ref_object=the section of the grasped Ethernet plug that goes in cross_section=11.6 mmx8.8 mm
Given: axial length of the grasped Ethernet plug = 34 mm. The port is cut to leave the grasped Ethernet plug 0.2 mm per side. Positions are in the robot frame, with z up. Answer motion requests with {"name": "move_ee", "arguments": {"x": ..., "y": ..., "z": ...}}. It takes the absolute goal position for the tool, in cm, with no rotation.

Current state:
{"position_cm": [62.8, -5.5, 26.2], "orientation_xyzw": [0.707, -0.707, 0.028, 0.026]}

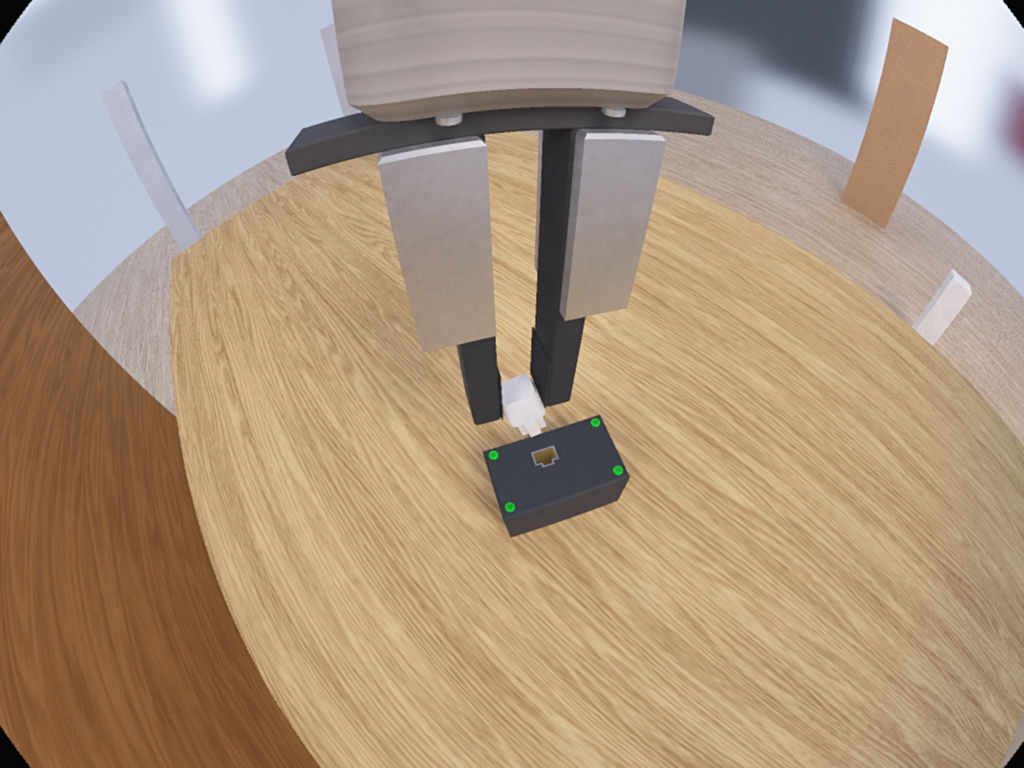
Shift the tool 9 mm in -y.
{"name": "move_ee", "arguments": {"x": 62.8, "y": -6.4, "z": 26.2}}
